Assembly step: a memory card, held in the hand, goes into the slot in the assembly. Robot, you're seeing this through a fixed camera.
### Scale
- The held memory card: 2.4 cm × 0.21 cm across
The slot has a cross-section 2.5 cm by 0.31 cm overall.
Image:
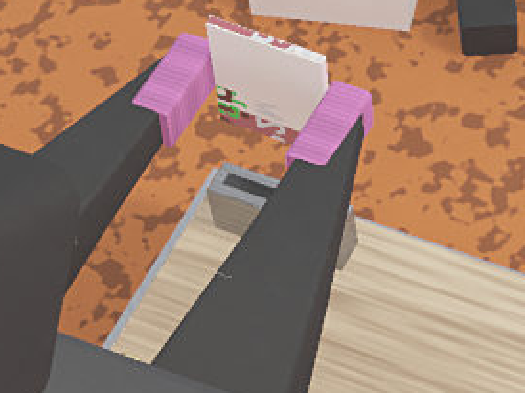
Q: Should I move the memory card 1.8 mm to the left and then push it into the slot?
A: No. Swing the memory card's top 3° further from the camera, pivoting on its leading end. Then make that move, and slide it straight in.

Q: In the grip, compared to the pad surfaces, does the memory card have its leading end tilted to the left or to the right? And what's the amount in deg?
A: 3° left

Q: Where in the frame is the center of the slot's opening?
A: (279, 196)

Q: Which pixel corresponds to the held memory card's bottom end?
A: (277, 135)

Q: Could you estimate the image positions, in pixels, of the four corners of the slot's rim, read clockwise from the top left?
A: (229, 172), (336, 209), (330, 221), (222, 183)

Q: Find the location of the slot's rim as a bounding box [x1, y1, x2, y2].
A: [222, 172, 336, 221]

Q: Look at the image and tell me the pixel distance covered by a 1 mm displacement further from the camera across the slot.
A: 3.9

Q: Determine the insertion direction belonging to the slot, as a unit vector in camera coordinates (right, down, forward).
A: [0.02, 0.60, 0.80]

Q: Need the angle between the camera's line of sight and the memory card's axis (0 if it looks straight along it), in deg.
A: 35

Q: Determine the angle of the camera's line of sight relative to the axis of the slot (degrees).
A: 36

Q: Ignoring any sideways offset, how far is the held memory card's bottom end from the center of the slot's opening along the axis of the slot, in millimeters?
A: 20.4 mm

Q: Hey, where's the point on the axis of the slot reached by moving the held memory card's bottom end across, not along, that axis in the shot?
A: (268, 137)

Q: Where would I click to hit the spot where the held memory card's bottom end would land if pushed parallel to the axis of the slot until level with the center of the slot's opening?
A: (287, 194)

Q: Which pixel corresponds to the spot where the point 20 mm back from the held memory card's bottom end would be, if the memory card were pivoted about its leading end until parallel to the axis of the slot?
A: (265, 73)
